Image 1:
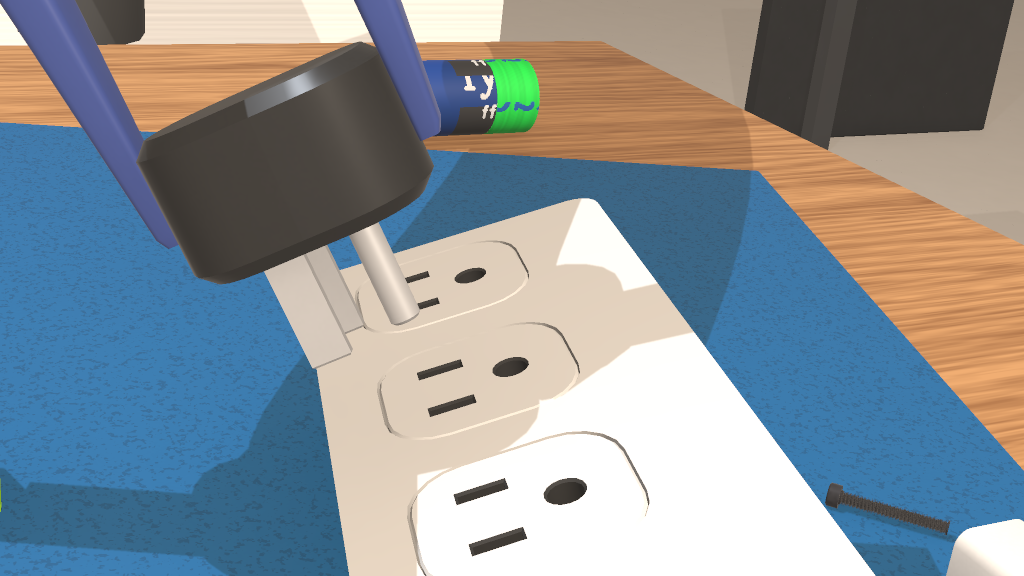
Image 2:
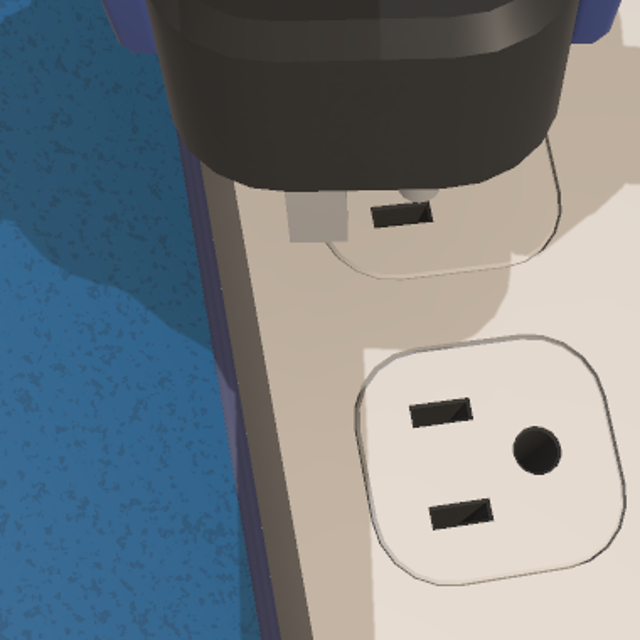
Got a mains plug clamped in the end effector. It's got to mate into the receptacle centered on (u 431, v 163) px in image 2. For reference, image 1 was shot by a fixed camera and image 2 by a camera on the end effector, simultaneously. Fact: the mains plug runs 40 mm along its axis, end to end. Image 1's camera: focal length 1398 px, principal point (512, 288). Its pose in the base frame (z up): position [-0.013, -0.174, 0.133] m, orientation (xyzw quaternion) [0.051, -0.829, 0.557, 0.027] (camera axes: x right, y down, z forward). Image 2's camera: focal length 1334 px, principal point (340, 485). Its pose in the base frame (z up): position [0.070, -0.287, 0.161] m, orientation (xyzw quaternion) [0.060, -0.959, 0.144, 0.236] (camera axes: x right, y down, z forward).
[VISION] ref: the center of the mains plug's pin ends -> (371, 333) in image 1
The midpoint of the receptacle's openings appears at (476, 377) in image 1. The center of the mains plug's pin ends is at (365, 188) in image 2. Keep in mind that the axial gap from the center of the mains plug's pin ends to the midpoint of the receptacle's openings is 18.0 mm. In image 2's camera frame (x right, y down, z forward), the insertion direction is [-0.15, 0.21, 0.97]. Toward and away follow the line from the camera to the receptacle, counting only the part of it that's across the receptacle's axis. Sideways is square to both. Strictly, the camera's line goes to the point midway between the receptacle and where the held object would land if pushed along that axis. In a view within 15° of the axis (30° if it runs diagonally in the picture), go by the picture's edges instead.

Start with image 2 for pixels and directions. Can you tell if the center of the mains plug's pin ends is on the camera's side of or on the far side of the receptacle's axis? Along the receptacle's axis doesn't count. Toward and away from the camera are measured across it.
camera's side
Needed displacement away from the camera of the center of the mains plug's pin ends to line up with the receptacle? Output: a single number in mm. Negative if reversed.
16
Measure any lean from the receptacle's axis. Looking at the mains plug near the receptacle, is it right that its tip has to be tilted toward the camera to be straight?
No
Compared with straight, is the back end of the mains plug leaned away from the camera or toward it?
Away from the camera
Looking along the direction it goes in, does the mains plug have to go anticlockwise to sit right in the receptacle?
Yes
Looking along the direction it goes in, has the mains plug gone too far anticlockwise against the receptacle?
No
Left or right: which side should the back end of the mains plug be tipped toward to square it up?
Right
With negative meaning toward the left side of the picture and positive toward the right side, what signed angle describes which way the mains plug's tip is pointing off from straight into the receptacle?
+13°
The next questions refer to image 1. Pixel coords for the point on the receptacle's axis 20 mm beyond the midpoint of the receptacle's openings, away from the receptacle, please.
(444, 269)
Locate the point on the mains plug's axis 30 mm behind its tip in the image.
(282, 151)
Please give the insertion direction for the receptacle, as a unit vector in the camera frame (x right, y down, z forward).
[0.23, 0.87, 0.43]
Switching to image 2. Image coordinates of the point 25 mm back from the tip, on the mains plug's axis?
(363, 31)
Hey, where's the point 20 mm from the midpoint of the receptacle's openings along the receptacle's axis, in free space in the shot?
(469, 84)
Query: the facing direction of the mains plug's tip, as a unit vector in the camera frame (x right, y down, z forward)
[0.03, 0.38, 0.93]
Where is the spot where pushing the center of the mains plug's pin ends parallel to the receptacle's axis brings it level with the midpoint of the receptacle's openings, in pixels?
(341, 250)
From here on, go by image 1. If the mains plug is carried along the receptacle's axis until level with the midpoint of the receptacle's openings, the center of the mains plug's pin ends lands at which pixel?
(403, 433)
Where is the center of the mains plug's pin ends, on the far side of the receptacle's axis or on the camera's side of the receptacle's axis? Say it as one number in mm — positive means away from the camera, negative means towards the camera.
-10
